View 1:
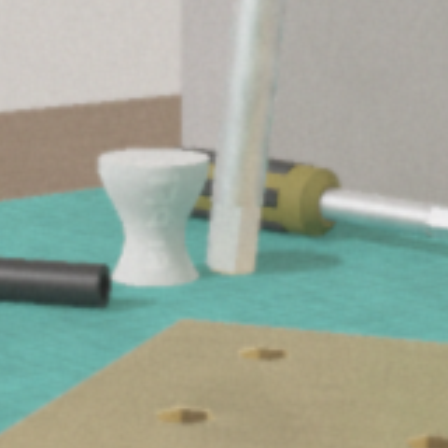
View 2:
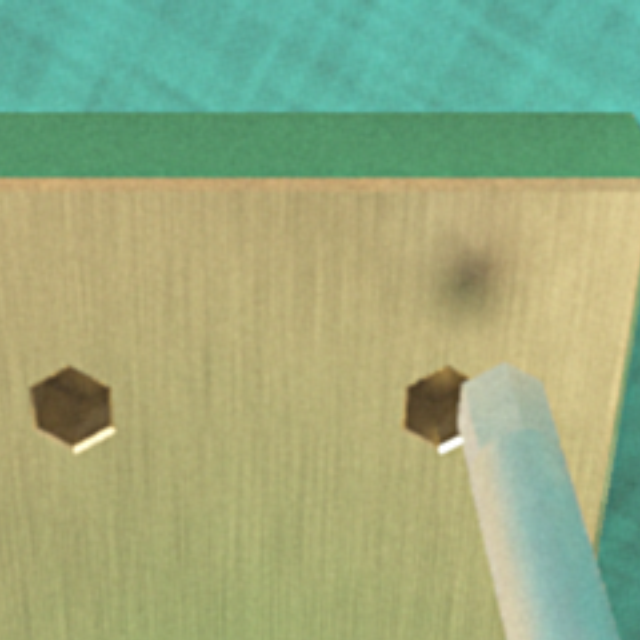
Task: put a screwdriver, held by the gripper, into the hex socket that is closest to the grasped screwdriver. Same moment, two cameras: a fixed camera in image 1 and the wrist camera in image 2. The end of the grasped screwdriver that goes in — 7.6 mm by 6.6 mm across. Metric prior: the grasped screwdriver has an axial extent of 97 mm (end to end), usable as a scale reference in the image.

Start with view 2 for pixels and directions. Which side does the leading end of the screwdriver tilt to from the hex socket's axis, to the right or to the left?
Left
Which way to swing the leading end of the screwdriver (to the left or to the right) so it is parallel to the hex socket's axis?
Right
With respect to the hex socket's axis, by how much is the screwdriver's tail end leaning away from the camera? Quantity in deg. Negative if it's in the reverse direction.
6.0
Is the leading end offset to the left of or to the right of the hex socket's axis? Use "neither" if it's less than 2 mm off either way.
Right
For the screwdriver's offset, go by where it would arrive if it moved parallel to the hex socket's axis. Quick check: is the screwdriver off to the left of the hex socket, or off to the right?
It's off to the right.
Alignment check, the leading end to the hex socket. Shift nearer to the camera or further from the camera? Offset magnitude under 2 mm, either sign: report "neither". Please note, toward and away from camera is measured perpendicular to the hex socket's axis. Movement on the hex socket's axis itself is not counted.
Further
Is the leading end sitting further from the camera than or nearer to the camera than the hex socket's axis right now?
Nearer
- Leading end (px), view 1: (229, 269)
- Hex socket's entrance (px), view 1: (264, 353)
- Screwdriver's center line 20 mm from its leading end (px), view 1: (244, 134)
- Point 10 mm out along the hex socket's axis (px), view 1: (265, 287)
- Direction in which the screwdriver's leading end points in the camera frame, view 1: [-0.11, 0.91, 0.40]
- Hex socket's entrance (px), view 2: (443, 409)
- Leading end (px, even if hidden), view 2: (499, 399)
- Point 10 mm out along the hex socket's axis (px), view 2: (453, 465)
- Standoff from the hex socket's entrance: 11.5 mm
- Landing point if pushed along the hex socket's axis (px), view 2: (485, 336)
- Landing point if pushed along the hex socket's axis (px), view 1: (228, 344)
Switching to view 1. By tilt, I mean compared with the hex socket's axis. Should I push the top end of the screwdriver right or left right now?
Left
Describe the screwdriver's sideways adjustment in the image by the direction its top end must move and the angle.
Left, 6.1°
